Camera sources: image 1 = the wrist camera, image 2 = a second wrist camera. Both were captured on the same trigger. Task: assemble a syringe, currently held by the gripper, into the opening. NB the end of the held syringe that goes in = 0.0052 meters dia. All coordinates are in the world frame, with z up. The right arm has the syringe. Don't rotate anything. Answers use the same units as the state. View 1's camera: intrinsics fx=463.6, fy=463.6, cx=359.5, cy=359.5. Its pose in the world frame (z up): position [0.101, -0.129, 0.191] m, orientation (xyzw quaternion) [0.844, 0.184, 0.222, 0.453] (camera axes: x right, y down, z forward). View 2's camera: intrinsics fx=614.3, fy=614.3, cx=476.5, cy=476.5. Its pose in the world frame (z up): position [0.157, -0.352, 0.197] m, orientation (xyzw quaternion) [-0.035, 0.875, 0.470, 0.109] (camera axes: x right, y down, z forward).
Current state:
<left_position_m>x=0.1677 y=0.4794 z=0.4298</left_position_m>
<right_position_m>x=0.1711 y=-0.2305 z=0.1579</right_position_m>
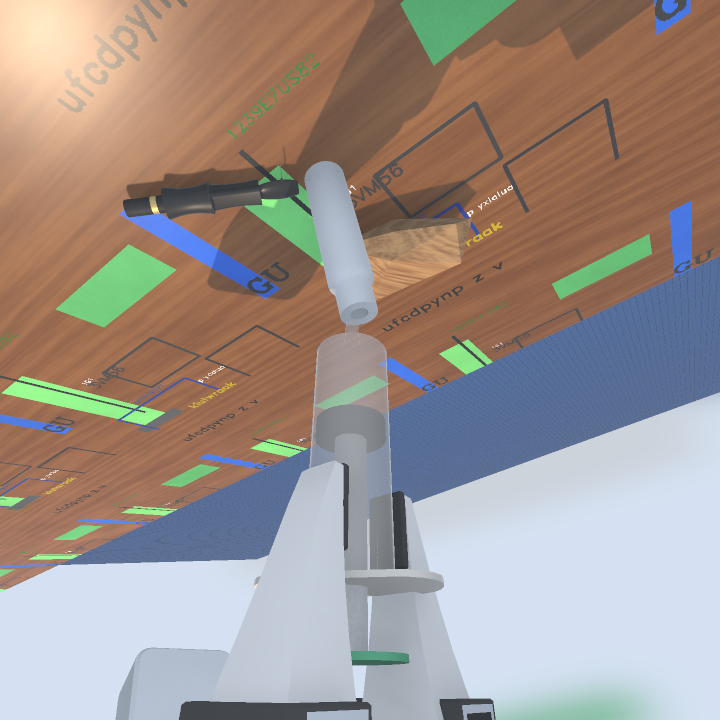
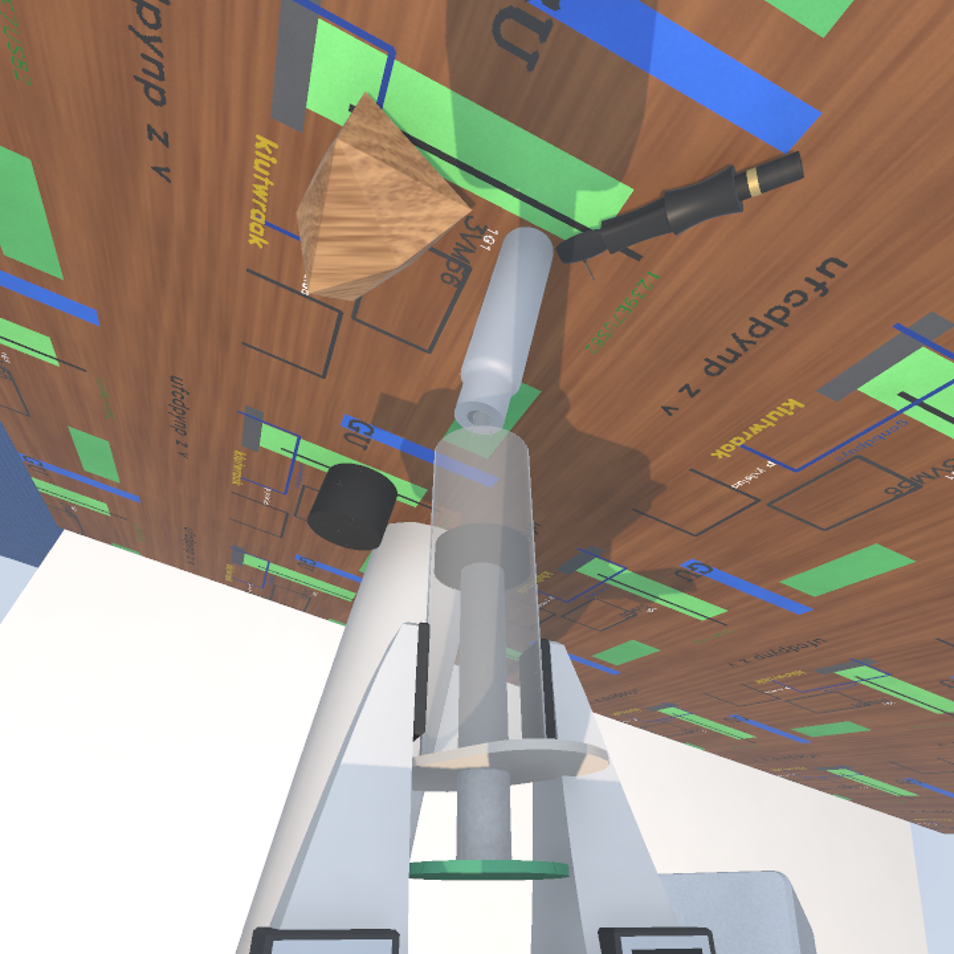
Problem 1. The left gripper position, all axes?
x=0.1677 y=0.4794 z=0.4298
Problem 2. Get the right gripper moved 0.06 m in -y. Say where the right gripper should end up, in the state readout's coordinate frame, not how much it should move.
x=0.1711 y=-0.2905 z=0.1579
